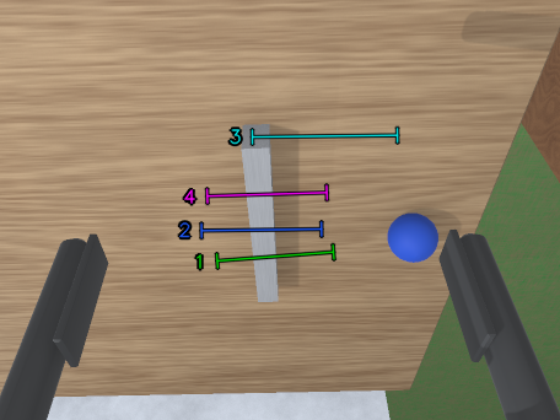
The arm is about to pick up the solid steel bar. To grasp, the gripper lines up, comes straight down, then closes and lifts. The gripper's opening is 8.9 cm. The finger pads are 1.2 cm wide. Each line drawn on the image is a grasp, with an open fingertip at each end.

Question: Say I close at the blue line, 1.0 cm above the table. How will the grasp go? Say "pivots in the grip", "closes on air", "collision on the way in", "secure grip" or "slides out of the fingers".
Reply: secure grip
